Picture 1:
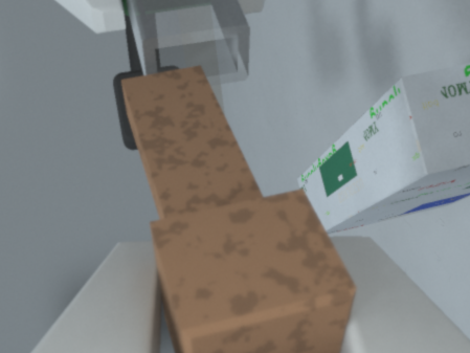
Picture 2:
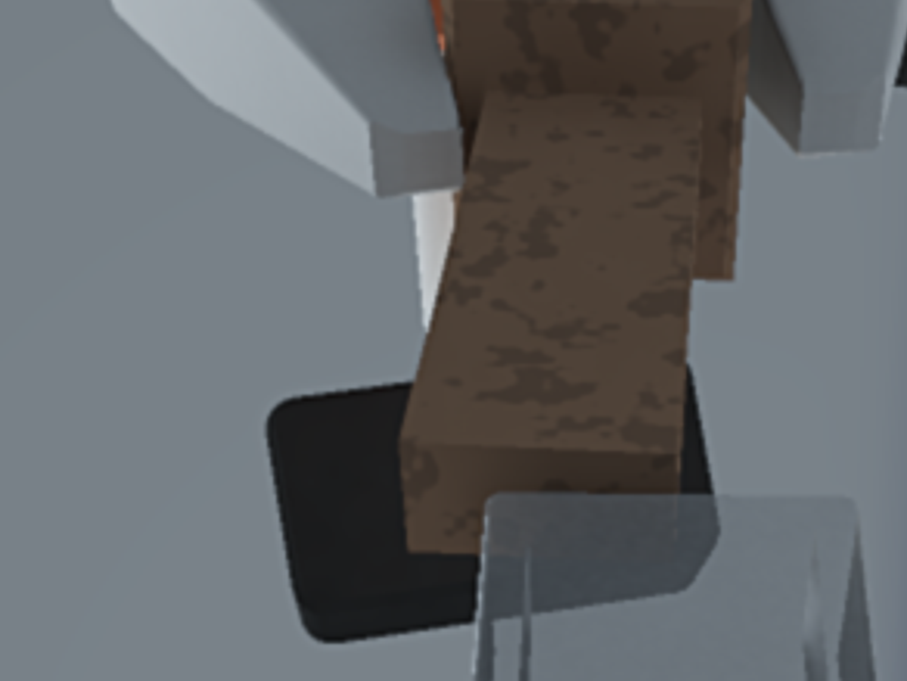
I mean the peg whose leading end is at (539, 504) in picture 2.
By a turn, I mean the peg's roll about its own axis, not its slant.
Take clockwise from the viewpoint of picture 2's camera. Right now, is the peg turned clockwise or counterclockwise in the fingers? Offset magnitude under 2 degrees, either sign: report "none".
none

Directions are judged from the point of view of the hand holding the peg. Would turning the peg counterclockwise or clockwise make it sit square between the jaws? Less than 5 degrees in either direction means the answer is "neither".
neither
